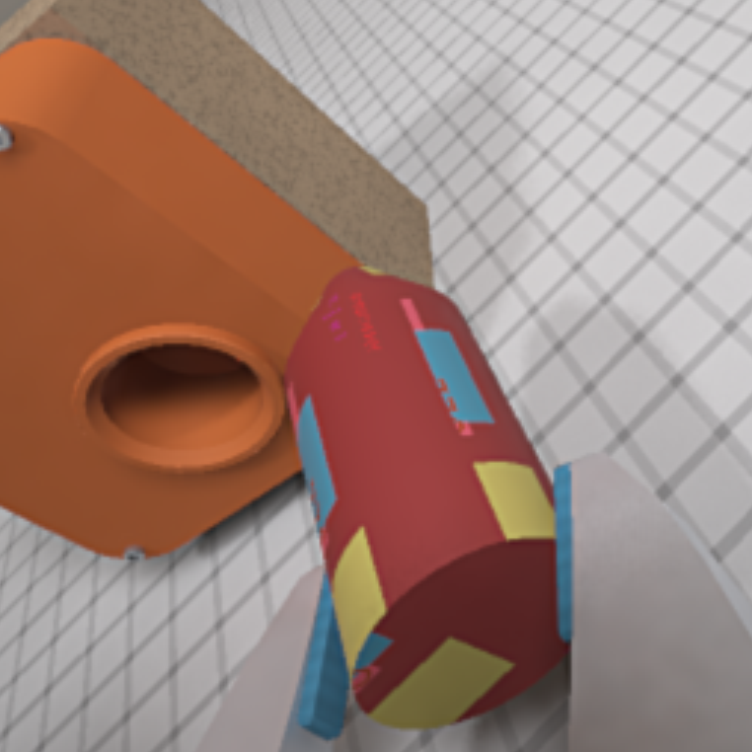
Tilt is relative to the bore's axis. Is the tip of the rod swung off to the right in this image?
No.
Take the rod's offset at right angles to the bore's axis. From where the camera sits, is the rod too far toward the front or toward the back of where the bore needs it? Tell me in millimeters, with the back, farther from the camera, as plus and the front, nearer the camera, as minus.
-33.1 mm
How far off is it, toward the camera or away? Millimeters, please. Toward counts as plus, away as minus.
+33.1 mm
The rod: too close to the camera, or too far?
Too close
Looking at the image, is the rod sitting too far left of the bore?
No
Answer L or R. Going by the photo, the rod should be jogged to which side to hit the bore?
L
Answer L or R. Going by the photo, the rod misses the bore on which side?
R
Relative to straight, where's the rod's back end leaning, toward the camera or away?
It's leaning toward the camera.
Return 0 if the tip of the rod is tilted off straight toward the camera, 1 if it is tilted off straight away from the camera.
1
